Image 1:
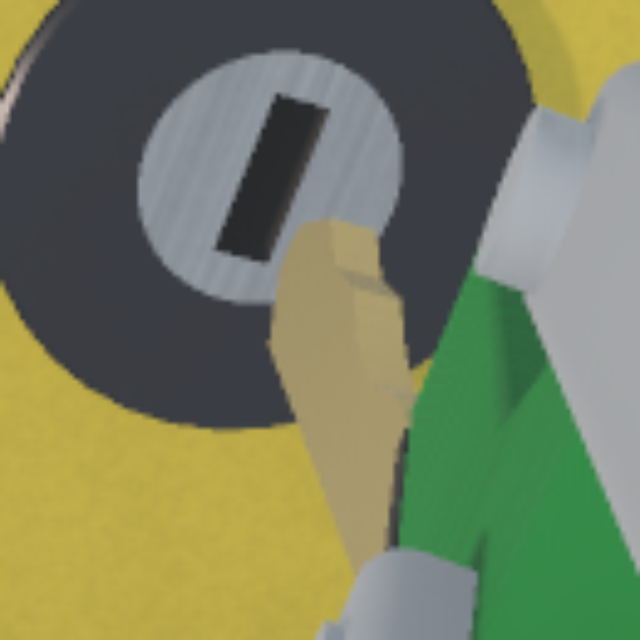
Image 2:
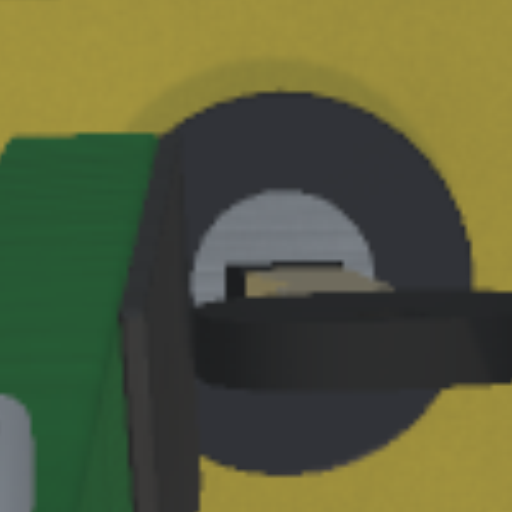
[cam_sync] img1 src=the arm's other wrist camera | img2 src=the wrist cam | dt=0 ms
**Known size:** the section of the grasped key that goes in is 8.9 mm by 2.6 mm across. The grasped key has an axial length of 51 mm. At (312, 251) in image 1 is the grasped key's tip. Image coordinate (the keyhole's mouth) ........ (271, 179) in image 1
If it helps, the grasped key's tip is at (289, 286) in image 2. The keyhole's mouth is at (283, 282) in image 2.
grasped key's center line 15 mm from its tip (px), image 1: (380, 414)
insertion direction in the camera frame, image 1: [-0.31, -0.41, 0.86]
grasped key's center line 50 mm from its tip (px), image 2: (402, 353)
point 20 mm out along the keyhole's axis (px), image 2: (278, 304)
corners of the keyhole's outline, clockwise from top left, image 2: (224, 263), (341, 260), (342, 301), (225, 304)
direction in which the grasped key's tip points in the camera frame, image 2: [-0.13, 0.09, 0.99]
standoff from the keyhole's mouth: 8 mm
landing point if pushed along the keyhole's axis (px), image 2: (290, 278)
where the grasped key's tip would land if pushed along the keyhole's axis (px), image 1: (272, 190)

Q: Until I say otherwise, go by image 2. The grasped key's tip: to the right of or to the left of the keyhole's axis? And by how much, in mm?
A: right, 1 mm

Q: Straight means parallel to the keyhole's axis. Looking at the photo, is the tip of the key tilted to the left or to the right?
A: To the left.

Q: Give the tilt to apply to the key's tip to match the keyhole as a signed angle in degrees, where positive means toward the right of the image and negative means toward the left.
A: +8°

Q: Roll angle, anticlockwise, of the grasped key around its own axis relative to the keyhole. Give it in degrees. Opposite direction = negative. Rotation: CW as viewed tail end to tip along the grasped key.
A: 0

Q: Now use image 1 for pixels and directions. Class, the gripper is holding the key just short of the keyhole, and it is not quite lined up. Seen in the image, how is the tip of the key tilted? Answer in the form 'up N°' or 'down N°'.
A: up 7°

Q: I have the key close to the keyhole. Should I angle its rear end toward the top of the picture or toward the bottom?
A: Top
